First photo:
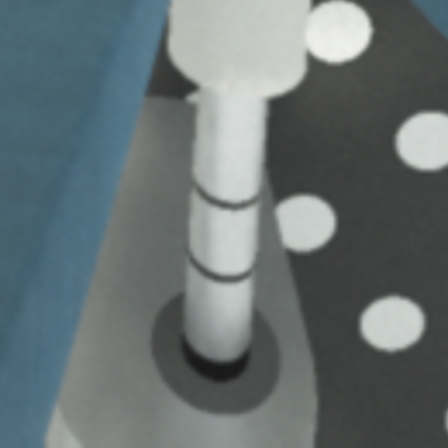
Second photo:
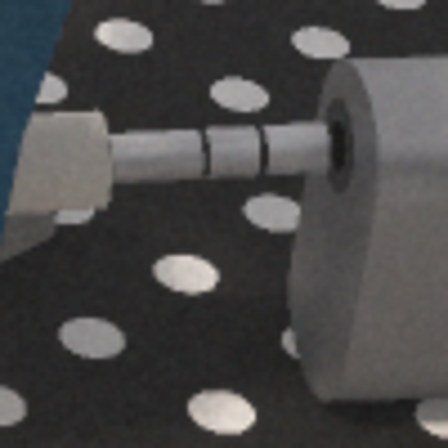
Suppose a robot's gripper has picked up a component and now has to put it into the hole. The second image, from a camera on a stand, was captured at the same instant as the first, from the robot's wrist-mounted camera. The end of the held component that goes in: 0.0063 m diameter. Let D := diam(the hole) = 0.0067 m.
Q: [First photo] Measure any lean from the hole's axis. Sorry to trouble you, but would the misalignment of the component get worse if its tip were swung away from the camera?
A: No
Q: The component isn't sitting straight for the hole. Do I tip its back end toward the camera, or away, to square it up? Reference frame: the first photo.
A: Toward
